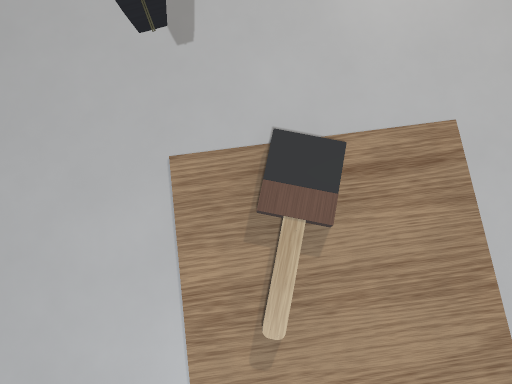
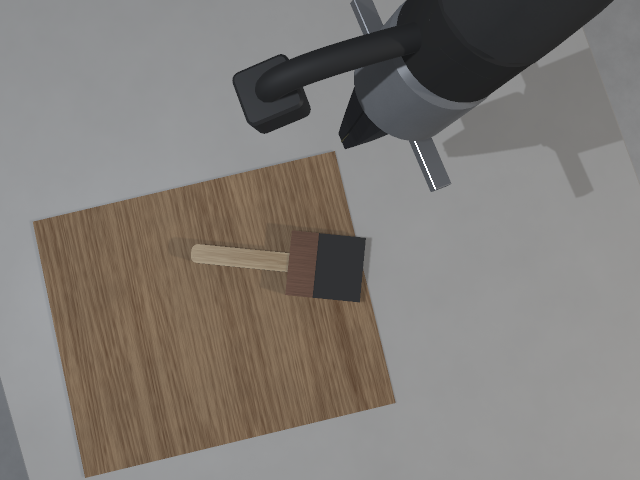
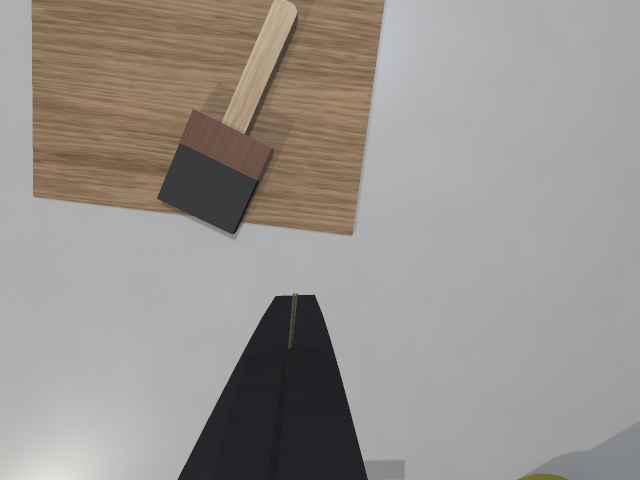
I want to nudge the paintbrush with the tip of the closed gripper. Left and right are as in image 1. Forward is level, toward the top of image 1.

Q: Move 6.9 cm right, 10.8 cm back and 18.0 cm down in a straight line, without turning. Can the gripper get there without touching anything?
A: No.
